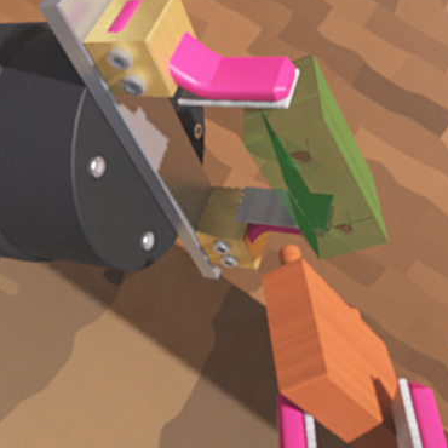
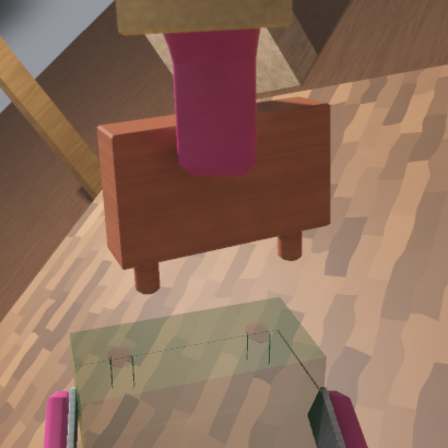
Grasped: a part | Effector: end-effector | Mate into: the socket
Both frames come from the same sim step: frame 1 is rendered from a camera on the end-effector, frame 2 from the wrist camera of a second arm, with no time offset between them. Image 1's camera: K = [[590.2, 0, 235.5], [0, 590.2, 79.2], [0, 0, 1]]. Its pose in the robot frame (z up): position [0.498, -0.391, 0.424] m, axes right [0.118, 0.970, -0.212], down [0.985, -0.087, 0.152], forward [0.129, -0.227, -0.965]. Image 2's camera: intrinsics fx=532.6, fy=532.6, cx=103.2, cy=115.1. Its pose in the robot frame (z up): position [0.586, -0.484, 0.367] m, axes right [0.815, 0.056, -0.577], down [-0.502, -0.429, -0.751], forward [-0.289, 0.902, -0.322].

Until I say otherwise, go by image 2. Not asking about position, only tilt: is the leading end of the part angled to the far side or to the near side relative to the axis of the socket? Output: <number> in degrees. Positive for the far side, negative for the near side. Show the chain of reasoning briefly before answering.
If it were straight, the part would be seen about 55° from end-on
It's seen about 61° from end-on
Its tail end leans 61 - 55 = 6° to the far side, so its leading end points to the near side
Final answer: -6

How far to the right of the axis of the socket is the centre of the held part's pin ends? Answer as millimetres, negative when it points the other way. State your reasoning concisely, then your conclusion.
Leading end at [221, 272], socket at [191, 344]
Gap along the axis ≈ 18.8 mm
Pushed straight in, it lands at [220, 355]
Its miss has a component of 29.5 px right
Scale that way ≈ 5.17 px/mm
Offset = 29.5 / 5.17 = 5.7 mm
Final answer: 5.7

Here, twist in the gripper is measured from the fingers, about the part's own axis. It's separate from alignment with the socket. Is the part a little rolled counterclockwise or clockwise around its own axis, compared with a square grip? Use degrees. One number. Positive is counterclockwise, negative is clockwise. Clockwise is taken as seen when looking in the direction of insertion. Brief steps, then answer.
Across its leading end, its midline runs from [136, 292] to [299, 254]
Square in the fingers, that would run from [133, 268] to [317, 277]
So it's rolled about 31° counterclockwise
Final answer: 31

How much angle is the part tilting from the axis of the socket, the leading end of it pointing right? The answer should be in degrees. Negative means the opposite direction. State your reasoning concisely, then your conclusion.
Leading end at [221, 272]
10 mm back along its center line: [219, 221]
If it were straight, that would be at [221, 224]
The difference has a component of 2.2 px left
At about 5.73 px/mm, that's 2.2 / 5.73 = 0.4 mm
Its tail end leans asin(0.4 / 10) = 2° that way, so its leading end points right
Final answer: 2

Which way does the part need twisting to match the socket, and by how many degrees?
Clockwise, 7°

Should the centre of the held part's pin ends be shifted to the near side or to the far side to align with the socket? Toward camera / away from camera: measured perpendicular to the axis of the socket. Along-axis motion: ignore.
far side

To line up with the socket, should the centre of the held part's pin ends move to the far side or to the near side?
far side
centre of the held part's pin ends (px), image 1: [320, 282]
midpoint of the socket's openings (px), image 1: [321, 197]
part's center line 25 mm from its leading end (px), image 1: [349, 399]
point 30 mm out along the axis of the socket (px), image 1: [338, 316]
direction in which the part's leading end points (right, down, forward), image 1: [-0.10, -0.58, 0.81]
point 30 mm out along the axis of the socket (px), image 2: [189, 211]
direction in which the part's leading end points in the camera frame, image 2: [0.08, 0.98, 0.20]
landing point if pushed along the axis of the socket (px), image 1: [311, 213]

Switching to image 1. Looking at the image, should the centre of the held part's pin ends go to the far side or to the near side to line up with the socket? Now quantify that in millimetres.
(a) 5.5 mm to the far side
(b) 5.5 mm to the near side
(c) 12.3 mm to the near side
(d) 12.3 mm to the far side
b

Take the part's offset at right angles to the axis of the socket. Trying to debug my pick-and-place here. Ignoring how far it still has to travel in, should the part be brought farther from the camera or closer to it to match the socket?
Closer
